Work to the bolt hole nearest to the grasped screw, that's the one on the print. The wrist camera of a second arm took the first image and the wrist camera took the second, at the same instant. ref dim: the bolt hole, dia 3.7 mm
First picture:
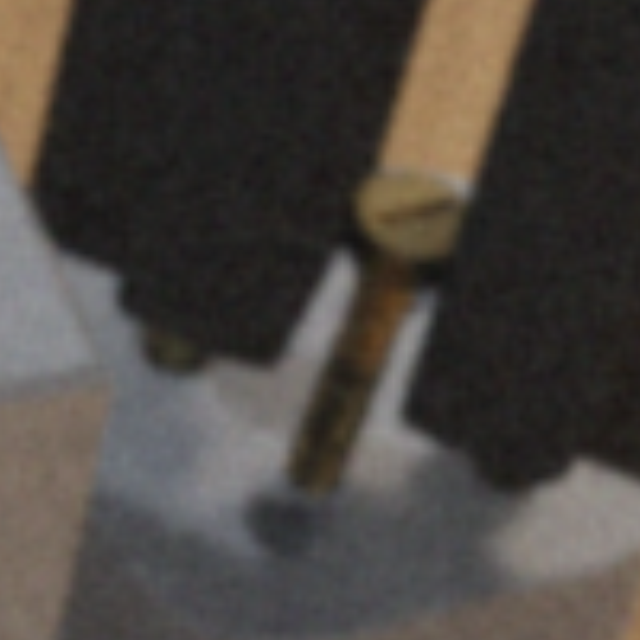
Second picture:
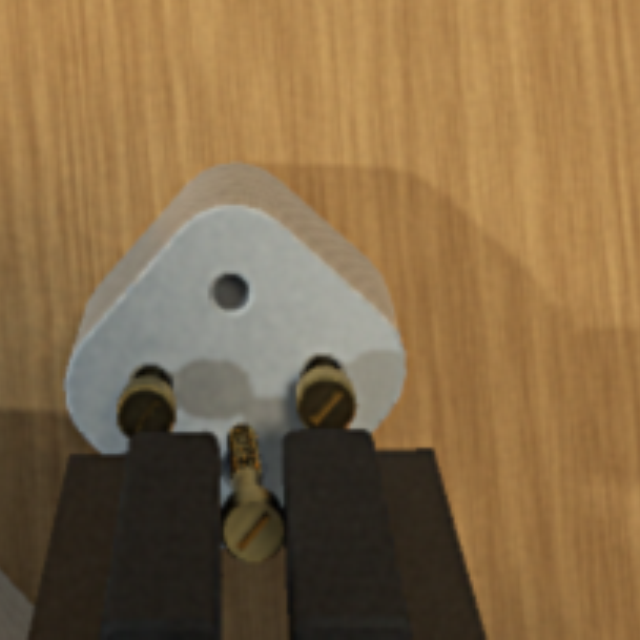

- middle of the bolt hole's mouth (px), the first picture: [288, 520]
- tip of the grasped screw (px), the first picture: [311, 474]
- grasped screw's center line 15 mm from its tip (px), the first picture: [394, 265]
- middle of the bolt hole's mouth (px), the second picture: [242, 467]
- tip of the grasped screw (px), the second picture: [241, 437]
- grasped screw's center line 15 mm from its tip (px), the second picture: [251, 511]
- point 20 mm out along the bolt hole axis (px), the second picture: [241, 574]
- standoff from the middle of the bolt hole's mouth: 0 mm
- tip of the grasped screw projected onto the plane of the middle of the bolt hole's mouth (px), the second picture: [241, 436]
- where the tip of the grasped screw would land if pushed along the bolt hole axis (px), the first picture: [311, 477]
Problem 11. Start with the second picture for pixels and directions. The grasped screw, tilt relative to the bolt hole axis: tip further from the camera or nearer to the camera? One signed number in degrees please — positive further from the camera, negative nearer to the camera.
0
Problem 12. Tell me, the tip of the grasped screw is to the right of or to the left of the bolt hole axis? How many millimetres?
0 mm
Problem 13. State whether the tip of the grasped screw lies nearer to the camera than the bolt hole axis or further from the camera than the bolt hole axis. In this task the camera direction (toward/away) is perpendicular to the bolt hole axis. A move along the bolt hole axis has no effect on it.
nearer
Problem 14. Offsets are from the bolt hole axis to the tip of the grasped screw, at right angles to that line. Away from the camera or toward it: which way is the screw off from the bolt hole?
toward
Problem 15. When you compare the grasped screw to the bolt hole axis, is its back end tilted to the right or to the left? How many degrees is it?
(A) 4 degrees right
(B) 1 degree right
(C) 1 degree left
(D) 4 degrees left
A
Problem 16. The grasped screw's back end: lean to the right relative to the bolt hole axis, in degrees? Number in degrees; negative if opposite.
4
